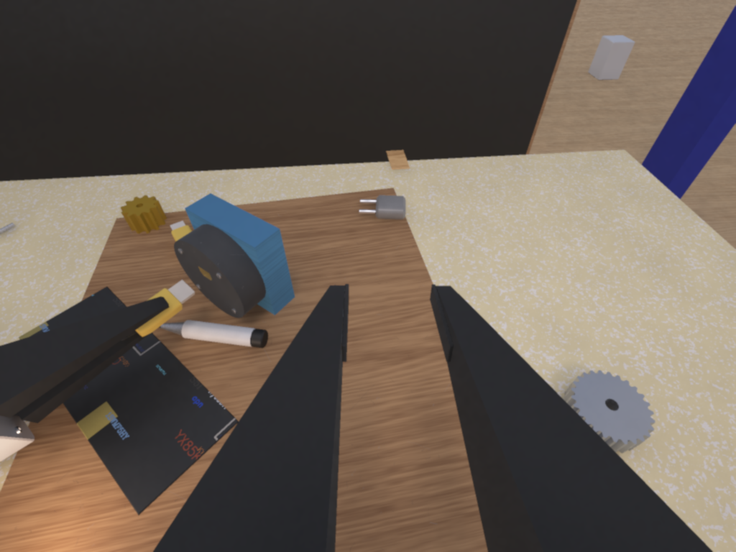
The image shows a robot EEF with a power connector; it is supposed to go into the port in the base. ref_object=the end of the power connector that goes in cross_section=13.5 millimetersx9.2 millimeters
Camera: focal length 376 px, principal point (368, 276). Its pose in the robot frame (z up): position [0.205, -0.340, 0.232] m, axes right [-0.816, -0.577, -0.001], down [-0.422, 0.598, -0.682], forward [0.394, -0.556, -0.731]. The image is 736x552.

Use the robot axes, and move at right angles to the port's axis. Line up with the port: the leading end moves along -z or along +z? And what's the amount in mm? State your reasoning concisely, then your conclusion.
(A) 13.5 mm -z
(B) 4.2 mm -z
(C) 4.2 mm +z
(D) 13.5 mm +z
Move down in the image ≈ -1.0 mm, along [-0.70, 0.00, -0.72]
Move farther from the camera ≈ -5.0 mm, along [0.72, 0.00, -0.70]
z: -1.0 × -0.72 + -5.0 × -0.7 = 4.2 mm
Answer: C
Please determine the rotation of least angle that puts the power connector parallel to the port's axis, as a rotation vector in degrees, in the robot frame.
[0, 0, 0]
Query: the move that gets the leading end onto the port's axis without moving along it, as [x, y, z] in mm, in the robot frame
[-2.9, 0.0, 4.2]
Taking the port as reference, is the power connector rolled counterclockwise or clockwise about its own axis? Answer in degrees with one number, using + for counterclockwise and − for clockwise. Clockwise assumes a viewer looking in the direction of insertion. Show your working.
Across its leading end, its midline runs from (182, 281) to (194, 293)
Matched to the port, that would run from (183, 284) to (194, 291)
So it's rolled about 29° clockwise
Answer: -29
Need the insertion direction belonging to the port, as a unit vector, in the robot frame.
[0.00, -1.00, 0.00]
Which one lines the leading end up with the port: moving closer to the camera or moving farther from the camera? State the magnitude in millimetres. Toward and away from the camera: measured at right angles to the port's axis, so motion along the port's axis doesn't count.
Unclear from this view: probably between 10.0 mm closer and 2.0 mm farther. A closer look or another angle would help.
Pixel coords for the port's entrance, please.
(205, 273)
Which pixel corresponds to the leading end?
(188, 287)
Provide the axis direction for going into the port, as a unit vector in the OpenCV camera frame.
[0.58, -0.60, 0.56]
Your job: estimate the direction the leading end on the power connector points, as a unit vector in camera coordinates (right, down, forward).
[0.58, -0.60, 0.56]
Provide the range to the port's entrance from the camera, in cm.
32.3 cm
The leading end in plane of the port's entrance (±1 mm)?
no
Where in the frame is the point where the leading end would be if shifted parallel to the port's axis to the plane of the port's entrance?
(204, 276)
